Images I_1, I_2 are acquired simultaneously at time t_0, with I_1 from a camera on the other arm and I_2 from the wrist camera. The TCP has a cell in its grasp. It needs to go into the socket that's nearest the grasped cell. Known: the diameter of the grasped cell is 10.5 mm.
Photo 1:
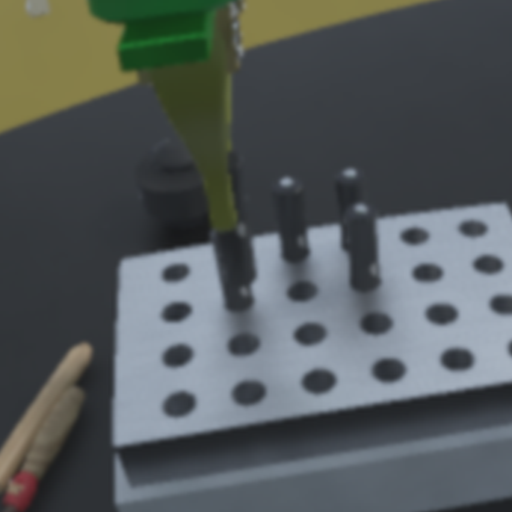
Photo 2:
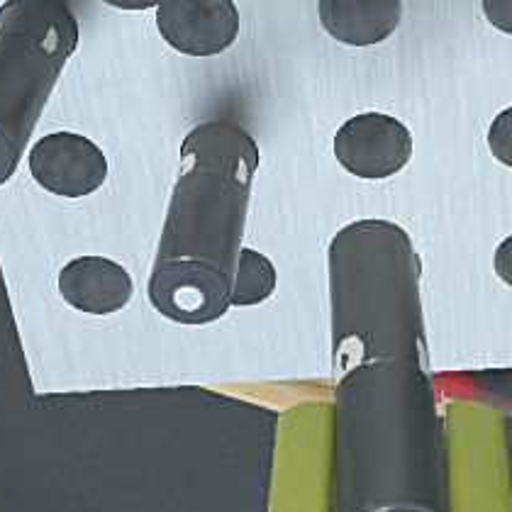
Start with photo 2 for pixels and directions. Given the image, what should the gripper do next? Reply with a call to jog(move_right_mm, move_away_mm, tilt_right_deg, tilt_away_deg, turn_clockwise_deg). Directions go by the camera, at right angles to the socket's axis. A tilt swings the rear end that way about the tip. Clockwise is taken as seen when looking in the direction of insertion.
jog(0.0, 3.2, -4, 1, 0)
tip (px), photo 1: [240, 277]
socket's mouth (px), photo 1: [243, 344]
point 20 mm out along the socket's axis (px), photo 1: [234, 298]
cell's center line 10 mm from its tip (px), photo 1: [236, 252]
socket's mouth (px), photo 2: [372, 146]
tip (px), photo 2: [370, 252]
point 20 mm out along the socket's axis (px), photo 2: [370, 232]
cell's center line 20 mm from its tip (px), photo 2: [381, 366]
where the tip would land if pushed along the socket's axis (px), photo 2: [373, 127]
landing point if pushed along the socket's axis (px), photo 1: [253, 343]
